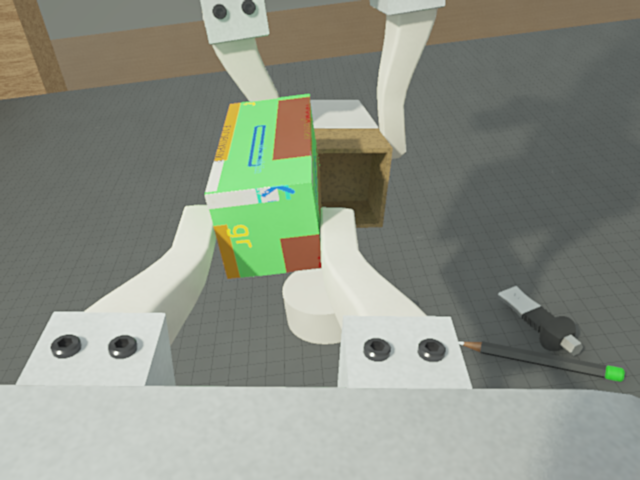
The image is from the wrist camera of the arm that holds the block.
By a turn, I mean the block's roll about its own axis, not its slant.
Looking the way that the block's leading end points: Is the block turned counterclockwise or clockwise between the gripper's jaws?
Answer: counterclockwise

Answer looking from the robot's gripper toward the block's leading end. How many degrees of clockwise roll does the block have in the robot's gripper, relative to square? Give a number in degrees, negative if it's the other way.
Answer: -9

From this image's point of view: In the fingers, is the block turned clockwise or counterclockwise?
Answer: counterclockwise
